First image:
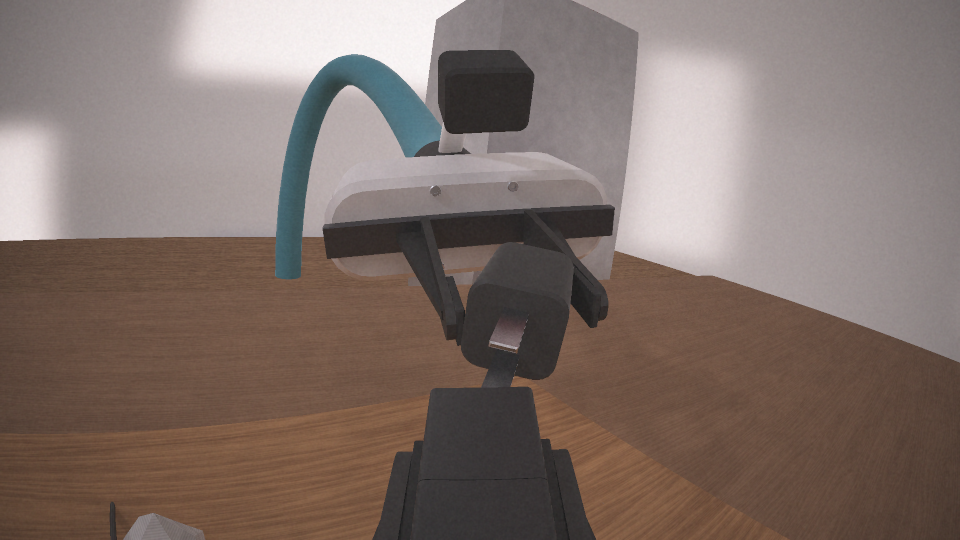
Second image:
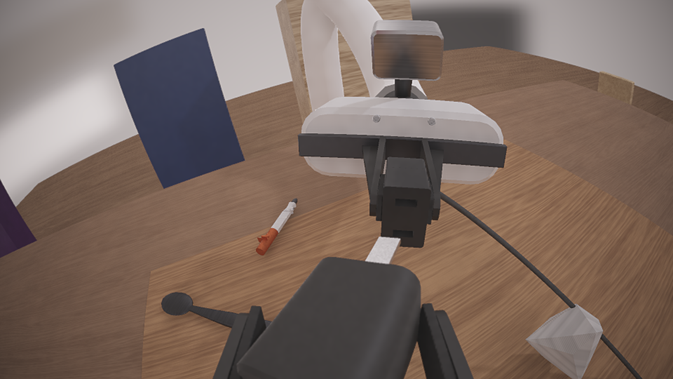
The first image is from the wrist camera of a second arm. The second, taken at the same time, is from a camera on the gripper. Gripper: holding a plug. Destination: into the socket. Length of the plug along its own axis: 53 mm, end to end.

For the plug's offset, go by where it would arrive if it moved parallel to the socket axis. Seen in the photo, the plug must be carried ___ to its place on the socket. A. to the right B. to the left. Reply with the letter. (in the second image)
A
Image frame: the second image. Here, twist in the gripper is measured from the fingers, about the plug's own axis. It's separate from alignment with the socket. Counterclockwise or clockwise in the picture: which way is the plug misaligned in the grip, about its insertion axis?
counterclockwise
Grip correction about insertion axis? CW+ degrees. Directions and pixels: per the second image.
+10°
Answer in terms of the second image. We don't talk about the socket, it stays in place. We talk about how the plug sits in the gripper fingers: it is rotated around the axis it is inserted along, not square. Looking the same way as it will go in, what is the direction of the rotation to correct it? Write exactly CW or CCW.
CW
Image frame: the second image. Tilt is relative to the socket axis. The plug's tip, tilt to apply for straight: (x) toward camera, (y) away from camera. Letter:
y
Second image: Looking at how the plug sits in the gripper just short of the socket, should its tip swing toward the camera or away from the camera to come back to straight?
Its tip should swing 2° away from the camera.
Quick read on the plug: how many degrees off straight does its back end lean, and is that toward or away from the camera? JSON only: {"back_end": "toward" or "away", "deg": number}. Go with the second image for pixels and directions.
{"back_end": "away", "deg": 2}
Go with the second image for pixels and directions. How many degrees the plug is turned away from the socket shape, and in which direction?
9° counterclockwise
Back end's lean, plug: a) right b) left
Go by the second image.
b
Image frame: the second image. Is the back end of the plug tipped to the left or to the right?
left
